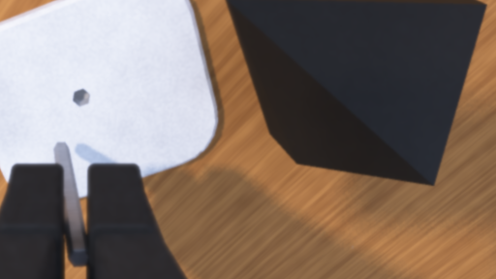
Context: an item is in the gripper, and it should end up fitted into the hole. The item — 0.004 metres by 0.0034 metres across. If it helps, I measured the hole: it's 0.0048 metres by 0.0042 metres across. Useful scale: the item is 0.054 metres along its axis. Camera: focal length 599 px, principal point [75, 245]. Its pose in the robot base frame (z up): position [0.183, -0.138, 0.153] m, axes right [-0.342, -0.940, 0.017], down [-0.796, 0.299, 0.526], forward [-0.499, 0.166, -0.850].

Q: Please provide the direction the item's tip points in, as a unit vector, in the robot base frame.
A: [-0.02, 0.07, -1.00]
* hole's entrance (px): [81, 97]
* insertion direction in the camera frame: [-0.02, -0.53, 0.85]
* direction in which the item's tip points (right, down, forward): [-0.08, -0.48, 0.87]

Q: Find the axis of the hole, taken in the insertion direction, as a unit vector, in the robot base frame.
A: [0.00, 0.00, -1.00]

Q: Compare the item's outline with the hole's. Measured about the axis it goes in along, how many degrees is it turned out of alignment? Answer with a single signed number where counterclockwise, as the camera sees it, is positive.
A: -18 degrees

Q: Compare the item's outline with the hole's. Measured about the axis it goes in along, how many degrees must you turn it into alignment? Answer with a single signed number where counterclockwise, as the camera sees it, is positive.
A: +18 degrees
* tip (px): [61, 148]

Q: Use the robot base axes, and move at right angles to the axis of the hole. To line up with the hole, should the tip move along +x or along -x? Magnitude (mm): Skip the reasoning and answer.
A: +x, 8 mm
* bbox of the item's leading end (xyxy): [53, 141, 68, 154]
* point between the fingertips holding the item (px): [75, 222]
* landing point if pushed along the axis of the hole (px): [61, 135]

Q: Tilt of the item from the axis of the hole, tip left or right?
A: left
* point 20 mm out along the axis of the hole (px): [83, 126]

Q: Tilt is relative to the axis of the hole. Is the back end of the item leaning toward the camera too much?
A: Yes

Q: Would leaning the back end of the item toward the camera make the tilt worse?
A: Yes
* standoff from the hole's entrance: 8 mm

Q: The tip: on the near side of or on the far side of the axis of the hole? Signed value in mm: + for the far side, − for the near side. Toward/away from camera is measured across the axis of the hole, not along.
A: +10

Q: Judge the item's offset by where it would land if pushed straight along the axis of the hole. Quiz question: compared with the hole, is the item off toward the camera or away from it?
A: Away from it
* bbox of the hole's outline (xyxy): [72, 88, 90, 106]
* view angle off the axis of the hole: 18 degrees
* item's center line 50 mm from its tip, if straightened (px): [60, 258]

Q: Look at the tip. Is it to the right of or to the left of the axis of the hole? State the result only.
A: left

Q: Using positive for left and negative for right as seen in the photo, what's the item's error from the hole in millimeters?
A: +5 mm

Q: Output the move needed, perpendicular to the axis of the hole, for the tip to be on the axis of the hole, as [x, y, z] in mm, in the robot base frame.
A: [7.7, -8.3, 0.0]
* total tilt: 4 degrees
